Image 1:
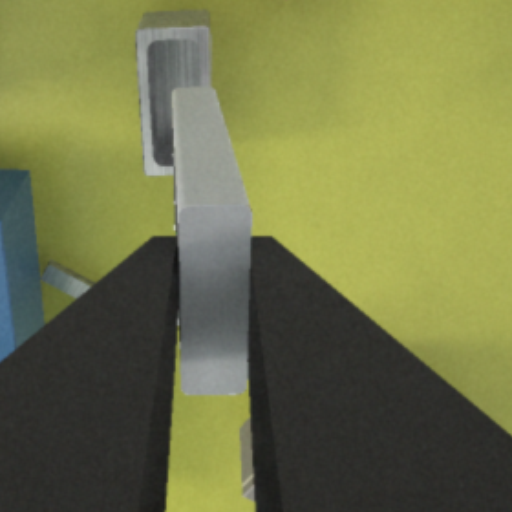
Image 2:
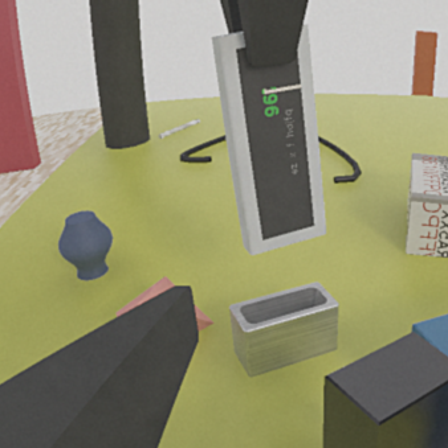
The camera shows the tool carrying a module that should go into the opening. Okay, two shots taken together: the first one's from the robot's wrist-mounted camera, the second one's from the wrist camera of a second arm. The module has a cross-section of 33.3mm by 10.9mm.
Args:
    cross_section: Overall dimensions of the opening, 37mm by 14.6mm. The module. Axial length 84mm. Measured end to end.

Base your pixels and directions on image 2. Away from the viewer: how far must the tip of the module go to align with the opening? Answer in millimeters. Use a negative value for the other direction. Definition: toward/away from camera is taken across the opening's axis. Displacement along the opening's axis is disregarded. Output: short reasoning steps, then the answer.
Image 2: leading end at x=285, y=239, opening at x=283, y=304
Image 1: leading end at x=194, y=152, opening at x=175, y=105
Let g be the gap along the axis, d the offset away from image 2's camera, and s the offset to the right in image 2
s ≈ 1.5 mm
In image 2 it looks 26.6 mm out along the axis: 0.82 g + 0.57 d = 26.6
In image 1 it looks 6.6 mm across the axis (right is positive): 0.98 d - 0.21 s = 6.6
Solving: g = 27.5 mm, d = 7.1 mm
So: -7.1

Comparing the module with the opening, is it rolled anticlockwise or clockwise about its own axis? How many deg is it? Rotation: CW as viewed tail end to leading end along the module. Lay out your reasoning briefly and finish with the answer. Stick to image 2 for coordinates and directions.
Across its leading end, its midline runs from x=246, y=250 to x=321, y=229
Matched to the opening, that would run from x=247, y=250 to x=321, y=228
So it's rolled about 1° clockwise
So: 1 degree clockwise

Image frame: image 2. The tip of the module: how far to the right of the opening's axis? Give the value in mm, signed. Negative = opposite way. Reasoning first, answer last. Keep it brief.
Leading end at x=285, y=239, opening at x=283, y=304
Gap along the axis ≈ 27.5 mm
Pushed straight in, it lands at x=286, y=295
Its miss has a component of 3.4 px to the right
Scale that way ≈ 2.33 px/mm
Offset = 3.4 / 2.33 = 1.5 mm
So: 1.5

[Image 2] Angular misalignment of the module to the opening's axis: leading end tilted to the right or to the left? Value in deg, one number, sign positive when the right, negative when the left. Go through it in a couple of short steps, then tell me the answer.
Leading end at x=285, y=239
50 mm back along its center line: x=270, y=120
If it were straight, that would be at x=282, y=120
The difference has a component of 12.1 px to the left
At about 2.73 px/mm, that's 12.1 / 2.73 = 4.4 mm
Its tail end leans asin(4.4 / 50) = 5° that way, so its leading end points to the right
So: 5

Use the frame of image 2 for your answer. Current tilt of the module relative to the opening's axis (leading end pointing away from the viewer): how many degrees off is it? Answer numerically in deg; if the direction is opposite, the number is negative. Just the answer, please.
-2

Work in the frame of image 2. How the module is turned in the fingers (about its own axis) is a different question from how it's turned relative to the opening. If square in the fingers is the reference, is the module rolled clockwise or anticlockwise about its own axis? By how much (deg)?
0 degrees

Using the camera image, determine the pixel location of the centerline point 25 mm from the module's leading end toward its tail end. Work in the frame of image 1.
x=198, y=183

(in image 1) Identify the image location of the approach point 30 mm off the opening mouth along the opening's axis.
x=169, y=141

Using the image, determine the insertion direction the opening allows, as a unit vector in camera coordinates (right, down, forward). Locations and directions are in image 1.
[0.06, -0.50, 0.86]

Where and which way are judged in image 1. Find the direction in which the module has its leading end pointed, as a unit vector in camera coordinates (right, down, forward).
[0.00, -0.44, 0.90]

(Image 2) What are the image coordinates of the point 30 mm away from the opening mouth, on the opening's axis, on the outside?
x=281, y=242

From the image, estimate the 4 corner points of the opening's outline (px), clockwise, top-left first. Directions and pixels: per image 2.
x=237, y=307, x=315, y=285, x=330, y=302, x=249, y=325

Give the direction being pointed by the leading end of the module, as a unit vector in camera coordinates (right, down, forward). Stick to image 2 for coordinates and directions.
[0.08, 0.82, 0.57]

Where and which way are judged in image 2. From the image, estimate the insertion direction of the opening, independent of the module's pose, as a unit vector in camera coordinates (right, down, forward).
[-0.01, 0.81, 0.59]

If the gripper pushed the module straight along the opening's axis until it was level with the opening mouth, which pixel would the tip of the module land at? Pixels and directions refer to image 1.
x=196, y=119
